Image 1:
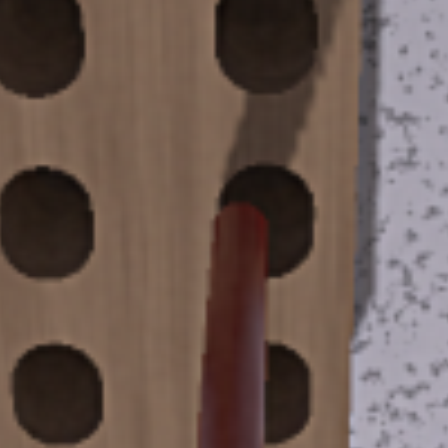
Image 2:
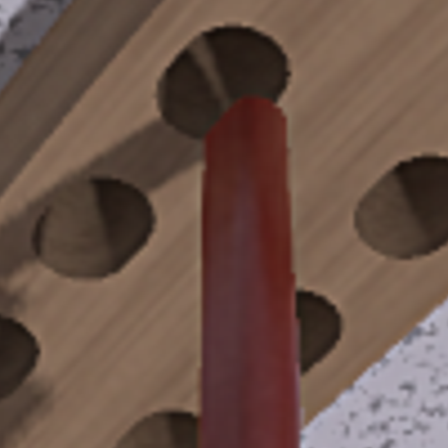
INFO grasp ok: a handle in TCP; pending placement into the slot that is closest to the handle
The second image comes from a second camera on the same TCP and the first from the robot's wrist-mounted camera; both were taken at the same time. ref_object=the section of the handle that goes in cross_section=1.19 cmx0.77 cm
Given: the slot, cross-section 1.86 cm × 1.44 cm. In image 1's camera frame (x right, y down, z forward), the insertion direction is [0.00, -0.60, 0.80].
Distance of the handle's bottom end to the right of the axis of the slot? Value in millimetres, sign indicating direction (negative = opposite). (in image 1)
-3.7
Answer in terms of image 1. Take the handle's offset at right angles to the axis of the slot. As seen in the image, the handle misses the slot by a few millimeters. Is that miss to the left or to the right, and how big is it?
To the left, 3.7 mm
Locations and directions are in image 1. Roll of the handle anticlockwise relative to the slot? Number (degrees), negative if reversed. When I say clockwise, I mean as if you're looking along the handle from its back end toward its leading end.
0
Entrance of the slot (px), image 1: (265, 222)
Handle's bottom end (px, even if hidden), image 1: (240, 230)
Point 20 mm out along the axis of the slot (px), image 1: (265, 279)
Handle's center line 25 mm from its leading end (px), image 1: (237, 305)
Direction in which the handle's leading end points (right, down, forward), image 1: [0.00, -0.60, 0.80]
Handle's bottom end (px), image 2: (244, 116)
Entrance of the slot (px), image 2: (222, 84)
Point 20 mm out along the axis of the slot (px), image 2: (222, 172)
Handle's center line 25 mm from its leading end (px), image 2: (246, 233)
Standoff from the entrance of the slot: 3.9 mm
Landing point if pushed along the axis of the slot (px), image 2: (243, 100)
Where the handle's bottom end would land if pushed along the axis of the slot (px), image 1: (240, 219)
